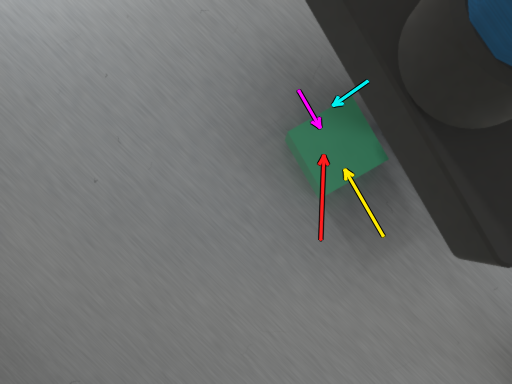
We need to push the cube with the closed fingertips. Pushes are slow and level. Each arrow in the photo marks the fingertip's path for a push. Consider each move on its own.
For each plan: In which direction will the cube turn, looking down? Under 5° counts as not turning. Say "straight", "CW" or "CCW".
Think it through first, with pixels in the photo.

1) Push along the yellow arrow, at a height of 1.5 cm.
Center of mass: [334, 149]
Path: [383, 235] to [345, 170]
The line of the push goes through the center of mass.
That leaves almost no lever to turn it.
Answer: straight

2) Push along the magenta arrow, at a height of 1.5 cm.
Center of mass: [334, 149]
Path: [298, 90] to [319, 127]
The line of the push goes through the center of mass.
That leaves almost no lever to turn it.
Answer: straight
